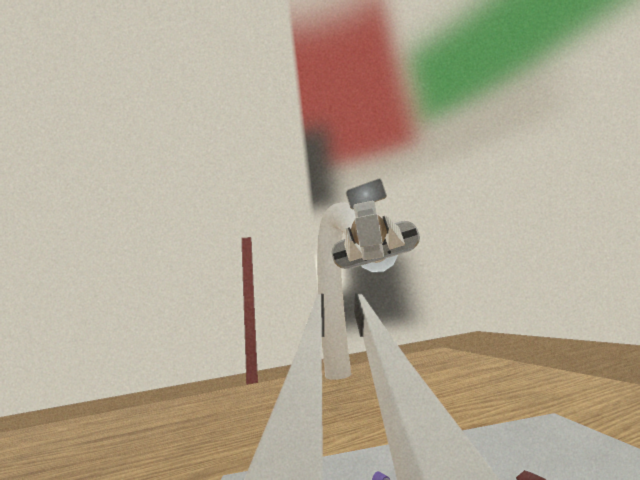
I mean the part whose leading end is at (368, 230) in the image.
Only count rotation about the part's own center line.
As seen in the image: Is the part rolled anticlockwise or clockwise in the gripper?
clockwise
